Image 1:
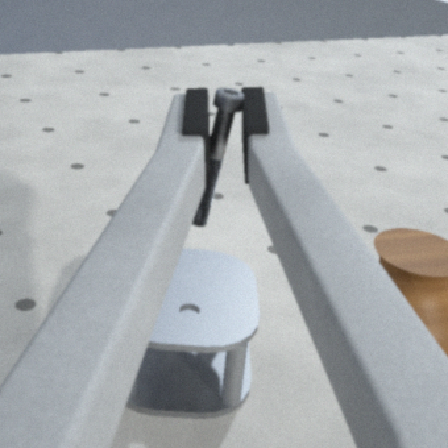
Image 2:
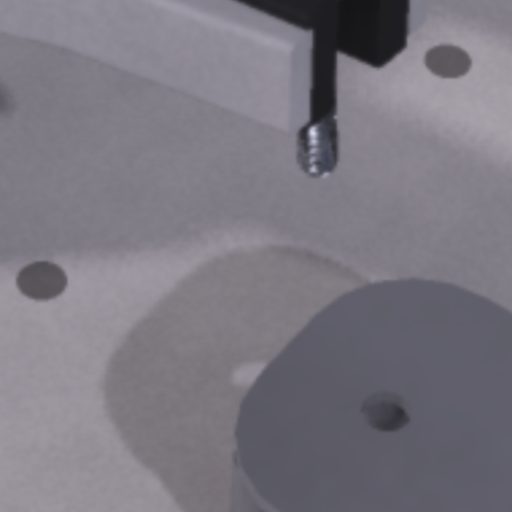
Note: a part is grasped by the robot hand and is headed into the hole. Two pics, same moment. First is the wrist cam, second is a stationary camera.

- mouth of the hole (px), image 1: [189, 309]
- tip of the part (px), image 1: [197, 222]
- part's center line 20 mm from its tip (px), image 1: [218, 140]
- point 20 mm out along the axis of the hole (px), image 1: [196, 239]
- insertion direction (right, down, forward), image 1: [-0.09, 0.94, 0.32]
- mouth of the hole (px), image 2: [386, 411]
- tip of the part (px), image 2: [317, 162]
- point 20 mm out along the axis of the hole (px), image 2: [403, 288]
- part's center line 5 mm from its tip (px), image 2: [317, 131]
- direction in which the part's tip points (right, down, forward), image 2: [0.03, 0.50, 0.87]
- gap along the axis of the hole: 31 mm
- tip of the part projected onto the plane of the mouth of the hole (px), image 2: [299, 358]
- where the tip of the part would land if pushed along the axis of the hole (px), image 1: [187, 339]
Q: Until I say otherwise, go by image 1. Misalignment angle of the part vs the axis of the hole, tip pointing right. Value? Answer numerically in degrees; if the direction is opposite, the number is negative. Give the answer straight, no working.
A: -8.0
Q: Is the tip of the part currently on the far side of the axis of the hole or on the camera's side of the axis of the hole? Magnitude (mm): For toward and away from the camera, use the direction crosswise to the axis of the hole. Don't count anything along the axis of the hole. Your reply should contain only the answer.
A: 11 mm to the camera's side
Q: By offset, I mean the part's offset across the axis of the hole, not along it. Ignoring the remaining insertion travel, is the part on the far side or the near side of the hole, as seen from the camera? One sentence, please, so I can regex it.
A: It is on the near side.
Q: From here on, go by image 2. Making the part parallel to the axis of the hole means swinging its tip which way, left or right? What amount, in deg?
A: 3.6° left
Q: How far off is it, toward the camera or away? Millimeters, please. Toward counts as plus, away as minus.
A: -6 mm
